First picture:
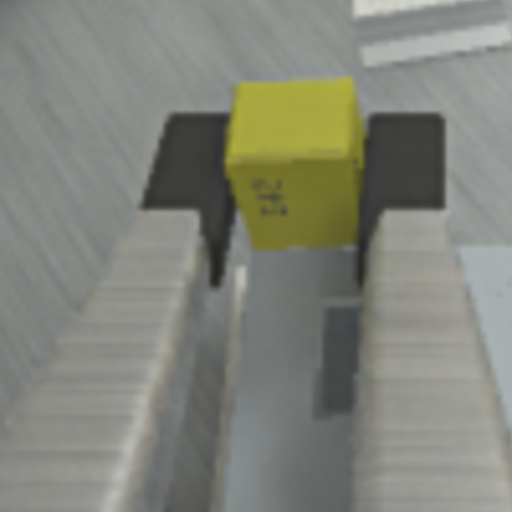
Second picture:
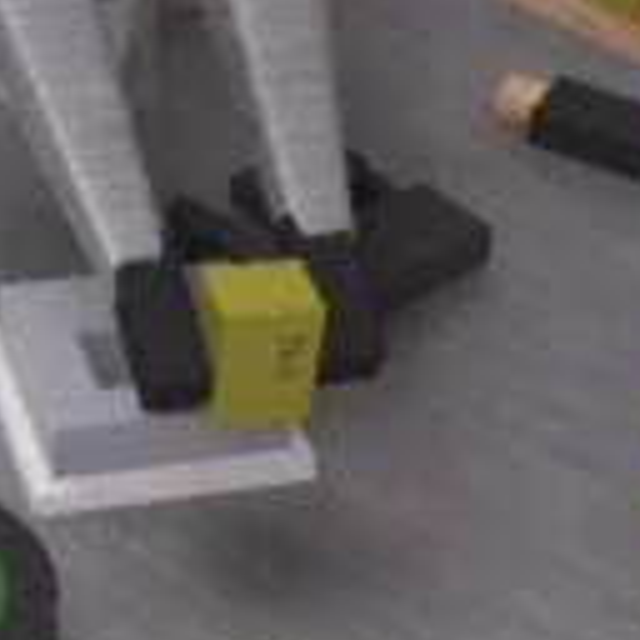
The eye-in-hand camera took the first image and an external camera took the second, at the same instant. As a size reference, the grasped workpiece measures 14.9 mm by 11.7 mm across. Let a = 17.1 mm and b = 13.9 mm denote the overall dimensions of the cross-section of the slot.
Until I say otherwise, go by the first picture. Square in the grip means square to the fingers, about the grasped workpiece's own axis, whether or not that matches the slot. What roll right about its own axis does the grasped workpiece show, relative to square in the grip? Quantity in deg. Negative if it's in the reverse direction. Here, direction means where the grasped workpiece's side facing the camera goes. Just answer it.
-0.1

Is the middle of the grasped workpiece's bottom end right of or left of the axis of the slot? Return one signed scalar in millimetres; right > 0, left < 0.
-6.4

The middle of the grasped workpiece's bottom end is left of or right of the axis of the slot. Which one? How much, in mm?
left, 6.4 mm

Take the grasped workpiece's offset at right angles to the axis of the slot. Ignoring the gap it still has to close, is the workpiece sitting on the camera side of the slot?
No

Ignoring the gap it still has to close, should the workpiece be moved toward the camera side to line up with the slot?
Yes
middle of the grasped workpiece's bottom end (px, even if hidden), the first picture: (314, 211)
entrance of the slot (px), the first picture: (390, 354)
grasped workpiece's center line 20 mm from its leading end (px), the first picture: (290, 120)
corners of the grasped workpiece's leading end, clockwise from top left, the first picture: (267, 180), (367, 176), (363, 243), (260, 248)
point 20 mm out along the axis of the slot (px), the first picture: (378, 270)
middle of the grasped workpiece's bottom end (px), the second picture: (246, 401)
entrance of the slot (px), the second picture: (144, 351)
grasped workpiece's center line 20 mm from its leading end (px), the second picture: (263, 290)
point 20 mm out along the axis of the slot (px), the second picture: (152, 242)
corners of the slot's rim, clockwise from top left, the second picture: (77, 330), (187, 317), (212, 373), (101, 387)
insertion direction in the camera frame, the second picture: [-0.10, 0.73, 0.67]
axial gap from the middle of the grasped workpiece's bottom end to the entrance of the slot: 3.4 mm
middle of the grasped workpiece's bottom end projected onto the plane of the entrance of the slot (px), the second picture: (244, 419)
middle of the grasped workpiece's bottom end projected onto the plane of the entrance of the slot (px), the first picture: (317, 225)
